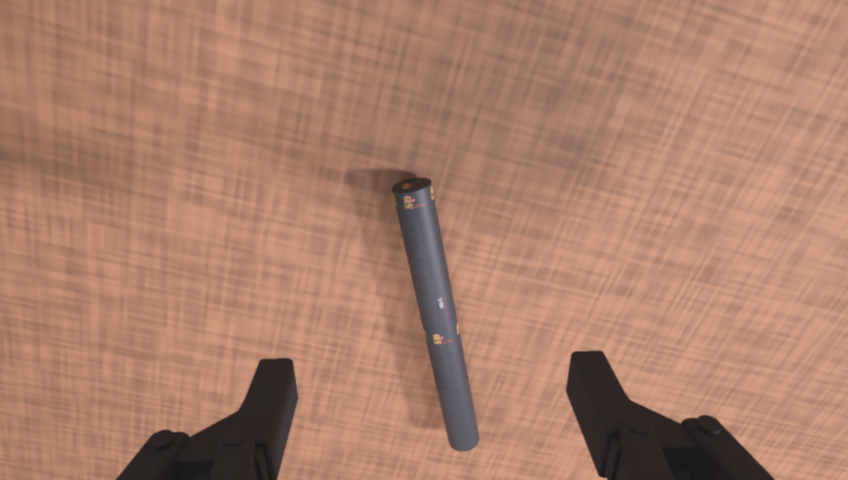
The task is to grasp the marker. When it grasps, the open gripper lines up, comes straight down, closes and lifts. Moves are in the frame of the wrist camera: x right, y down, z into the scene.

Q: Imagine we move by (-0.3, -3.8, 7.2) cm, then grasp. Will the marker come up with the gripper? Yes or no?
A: No

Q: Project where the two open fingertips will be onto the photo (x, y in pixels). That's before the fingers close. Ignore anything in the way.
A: (333, 234) and (511, 231)

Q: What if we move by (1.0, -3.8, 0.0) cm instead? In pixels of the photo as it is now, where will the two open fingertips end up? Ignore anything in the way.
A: (333, 230) and (604, 225)

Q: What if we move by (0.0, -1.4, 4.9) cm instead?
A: (330, 301) and (529, 296)

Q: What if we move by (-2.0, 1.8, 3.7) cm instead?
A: (261, 402) and (476, 397)

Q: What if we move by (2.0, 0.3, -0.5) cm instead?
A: (370, 396) and (652, 388)
